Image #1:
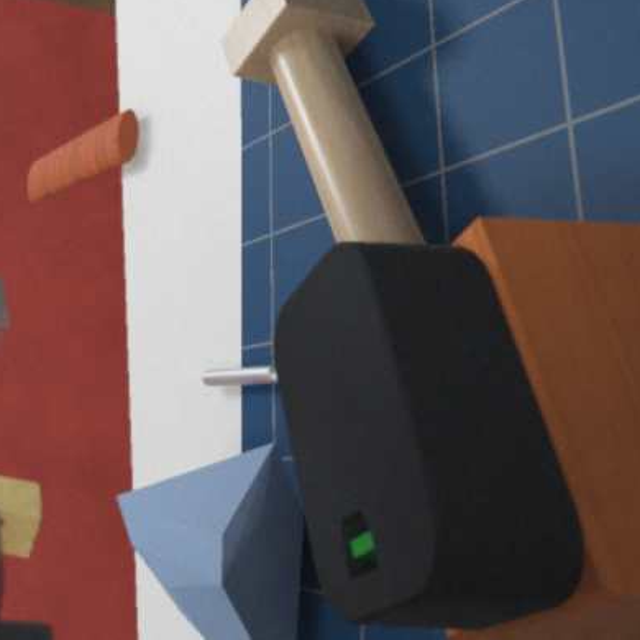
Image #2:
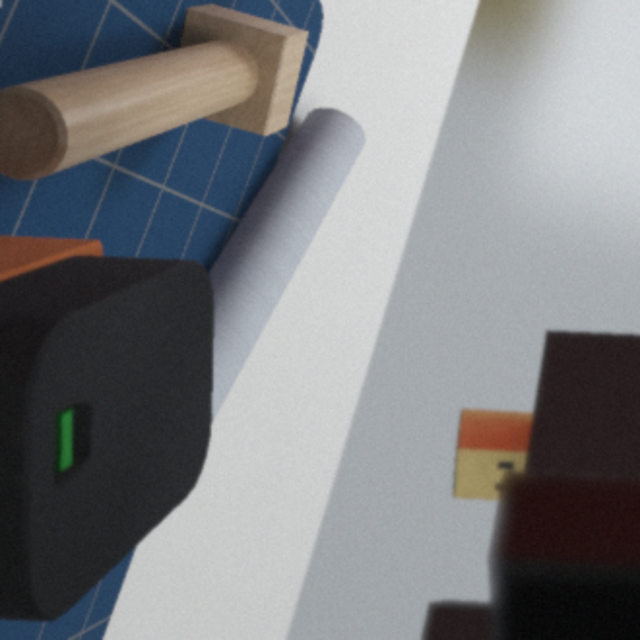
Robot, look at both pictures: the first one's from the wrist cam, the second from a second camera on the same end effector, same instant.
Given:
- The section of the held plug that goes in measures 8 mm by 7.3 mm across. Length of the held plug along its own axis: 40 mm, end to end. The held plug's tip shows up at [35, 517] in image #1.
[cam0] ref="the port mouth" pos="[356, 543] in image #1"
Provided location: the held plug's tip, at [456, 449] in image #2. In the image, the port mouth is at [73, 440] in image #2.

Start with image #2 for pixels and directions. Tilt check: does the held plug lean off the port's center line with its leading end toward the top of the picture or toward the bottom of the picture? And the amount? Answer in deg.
Up, 0.4 degrees
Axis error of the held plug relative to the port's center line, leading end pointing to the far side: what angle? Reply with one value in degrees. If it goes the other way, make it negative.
-7.7
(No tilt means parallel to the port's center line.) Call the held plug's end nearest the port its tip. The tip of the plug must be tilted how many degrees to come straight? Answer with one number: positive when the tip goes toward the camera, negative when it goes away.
-7.7°
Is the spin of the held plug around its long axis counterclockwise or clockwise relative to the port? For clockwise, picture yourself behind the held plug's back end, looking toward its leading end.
Counterclockwise
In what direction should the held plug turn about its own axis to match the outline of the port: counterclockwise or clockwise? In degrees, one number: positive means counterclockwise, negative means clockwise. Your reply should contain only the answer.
-26.3
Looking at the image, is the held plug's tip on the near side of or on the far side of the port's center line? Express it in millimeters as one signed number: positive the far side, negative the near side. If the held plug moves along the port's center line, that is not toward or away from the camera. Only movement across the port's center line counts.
1
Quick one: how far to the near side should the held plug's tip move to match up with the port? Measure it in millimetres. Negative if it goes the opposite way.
1
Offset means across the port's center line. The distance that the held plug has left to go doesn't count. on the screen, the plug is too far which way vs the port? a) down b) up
b
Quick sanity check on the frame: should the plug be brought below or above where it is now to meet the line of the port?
Below
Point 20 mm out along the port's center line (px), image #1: [210, 537]
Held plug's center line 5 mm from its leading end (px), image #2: [500, 451]
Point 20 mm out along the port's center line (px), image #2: [247, 448]
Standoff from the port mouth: 44 mm
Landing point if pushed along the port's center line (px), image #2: [81, 431]
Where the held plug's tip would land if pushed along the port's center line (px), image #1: [352, 532]
